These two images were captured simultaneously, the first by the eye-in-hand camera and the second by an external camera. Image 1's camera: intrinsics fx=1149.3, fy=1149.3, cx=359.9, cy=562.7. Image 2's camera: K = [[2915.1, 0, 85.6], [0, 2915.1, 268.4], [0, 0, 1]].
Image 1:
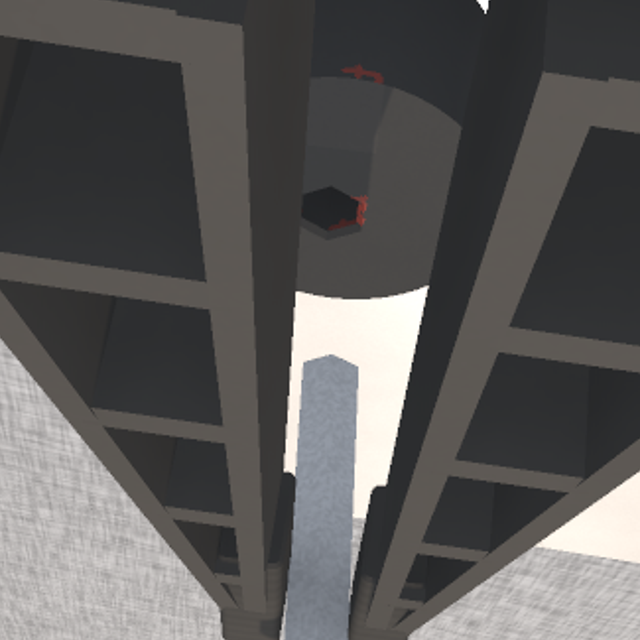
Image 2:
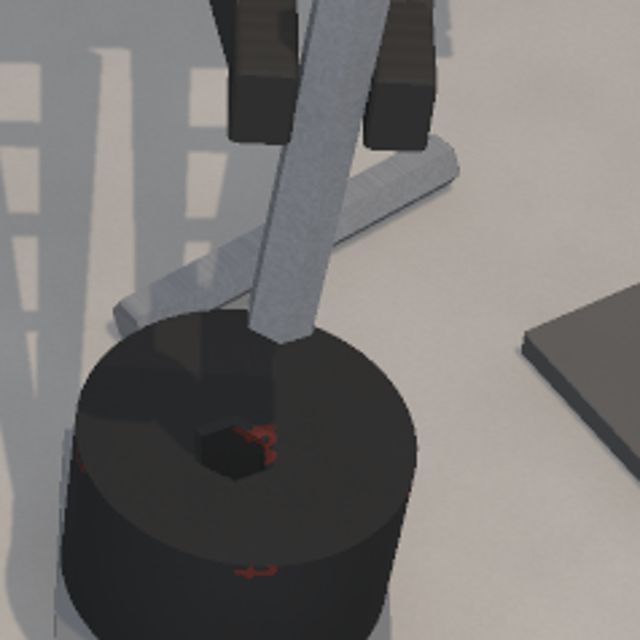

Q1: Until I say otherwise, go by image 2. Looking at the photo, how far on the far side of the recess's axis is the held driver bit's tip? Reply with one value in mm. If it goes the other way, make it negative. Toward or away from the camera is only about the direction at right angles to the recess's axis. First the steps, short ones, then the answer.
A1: Image 2: tip at x=279, y=322, recess at x=234, y=448
Image 1: tip at x=330, y=371, recess at x=329, y=213
Let g be the gap along the axis, d the offset away from image 2's camera, and s the offset to the right in image 2
s ≈ 3.0 mm
In image 2 it looks 16.9 mm out along the axis: 0.67 g + 0.74 d = 16.9
In image 1 it looks 22.0 mm out along the axis: 0.74 g - 0.67 d + 0.08 s = 22.0
Solving: g = 27.5 mm, d = -2.1 mm
So: -2.1
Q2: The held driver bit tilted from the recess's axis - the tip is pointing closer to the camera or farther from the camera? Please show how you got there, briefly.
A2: Tip at x=279, y=322
30 mm back along its center line: x=319, y=142
If it were straight, that would be at x=309, y=149
The difference has a component of 9.4 px farther from the camera
At about 5.5 px/mm, that's 9.4 / 5.5 = 1.7 mm
Its back end leans asin(1.7 / 30) = 3° that way, so its tip points closer to the camera
So: Closer
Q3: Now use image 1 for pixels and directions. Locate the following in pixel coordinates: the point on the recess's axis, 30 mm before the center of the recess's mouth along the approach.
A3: x=310, y=373
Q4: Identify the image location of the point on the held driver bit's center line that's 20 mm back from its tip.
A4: x=323, y=486
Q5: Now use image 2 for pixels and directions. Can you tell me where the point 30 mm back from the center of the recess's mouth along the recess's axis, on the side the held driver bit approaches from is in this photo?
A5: x=260, y=292
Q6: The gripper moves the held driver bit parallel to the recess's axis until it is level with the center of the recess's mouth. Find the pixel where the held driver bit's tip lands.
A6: x=254, y=463
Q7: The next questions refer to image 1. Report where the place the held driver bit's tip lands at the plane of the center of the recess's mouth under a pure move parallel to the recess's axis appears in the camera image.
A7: x=345, y=227
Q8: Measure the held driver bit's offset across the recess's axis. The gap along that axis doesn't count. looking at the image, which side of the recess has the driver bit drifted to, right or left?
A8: right
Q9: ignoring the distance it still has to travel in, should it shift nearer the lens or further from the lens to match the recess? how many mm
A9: nearer the lens, 2.5 mm
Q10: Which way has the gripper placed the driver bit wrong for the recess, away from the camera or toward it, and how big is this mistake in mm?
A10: Away from the camera, 2.5 mm.
